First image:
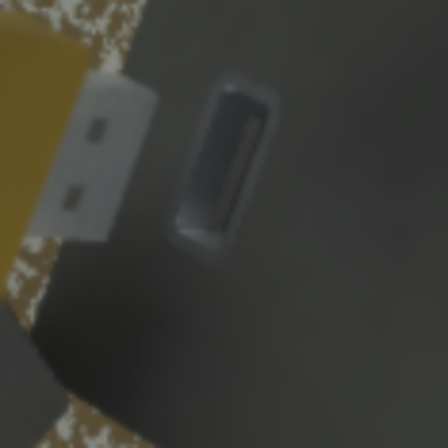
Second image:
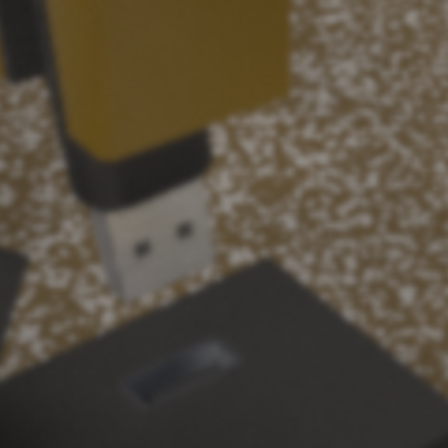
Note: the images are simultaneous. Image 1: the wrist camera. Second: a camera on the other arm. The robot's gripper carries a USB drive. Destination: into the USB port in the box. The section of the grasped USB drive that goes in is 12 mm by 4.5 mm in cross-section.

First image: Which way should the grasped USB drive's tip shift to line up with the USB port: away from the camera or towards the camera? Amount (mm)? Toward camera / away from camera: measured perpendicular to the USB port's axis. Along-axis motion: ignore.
0 mm

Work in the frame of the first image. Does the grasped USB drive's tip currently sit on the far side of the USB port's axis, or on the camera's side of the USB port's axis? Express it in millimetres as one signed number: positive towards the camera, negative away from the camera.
0

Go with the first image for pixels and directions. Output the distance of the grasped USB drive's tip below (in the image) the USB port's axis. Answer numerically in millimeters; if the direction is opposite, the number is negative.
0
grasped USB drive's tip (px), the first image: [113, 158]
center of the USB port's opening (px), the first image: [221, 168]
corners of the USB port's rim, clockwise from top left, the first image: [225, 84], [272, 106], [217, 252], [172, 228]
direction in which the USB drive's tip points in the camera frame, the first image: [0.67, -0.01, 0.74]
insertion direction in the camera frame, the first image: [0.67, -0.02, 0.74]
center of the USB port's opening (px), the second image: [180, 372]
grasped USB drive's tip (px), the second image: [161, 275]
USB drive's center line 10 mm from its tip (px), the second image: [146, 195]
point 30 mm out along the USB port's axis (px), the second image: [136, 140]
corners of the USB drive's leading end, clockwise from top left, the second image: [105, 287], [196, 246], [217, 263], [125, 305]
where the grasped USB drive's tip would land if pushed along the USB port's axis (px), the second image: [180, 373]
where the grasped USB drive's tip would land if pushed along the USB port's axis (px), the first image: [222, 170]

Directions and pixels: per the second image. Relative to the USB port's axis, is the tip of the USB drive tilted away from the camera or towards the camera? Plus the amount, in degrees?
0°
